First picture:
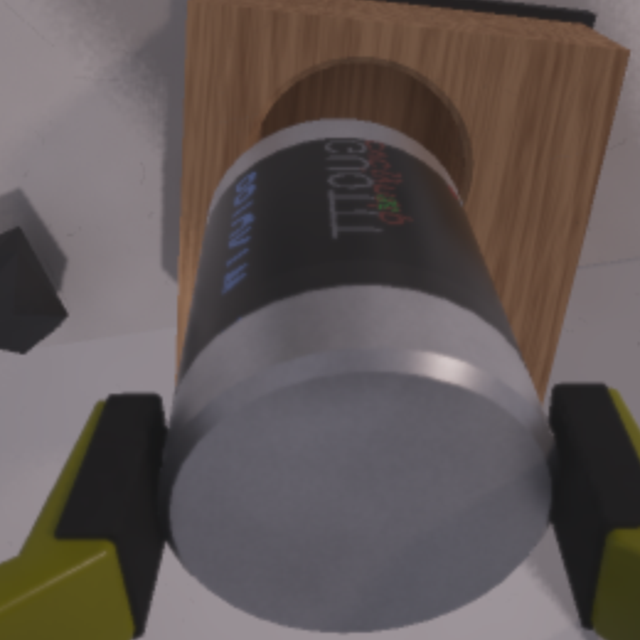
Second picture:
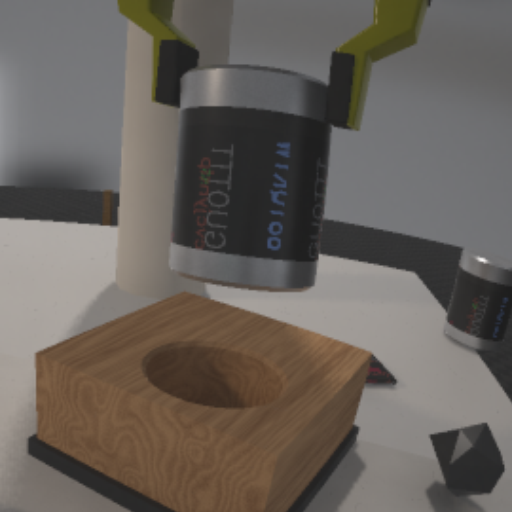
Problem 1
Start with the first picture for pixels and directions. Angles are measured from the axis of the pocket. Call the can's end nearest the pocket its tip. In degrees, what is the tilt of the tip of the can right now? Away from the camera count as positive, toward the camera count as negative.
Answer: -7°
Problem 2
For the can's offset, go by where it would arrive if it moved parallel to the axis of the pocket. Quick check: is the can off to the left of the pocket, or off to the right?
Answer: It's off to the left.
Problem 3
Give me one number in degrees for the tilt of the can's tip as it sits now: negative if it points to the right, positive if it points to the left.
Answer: +3°
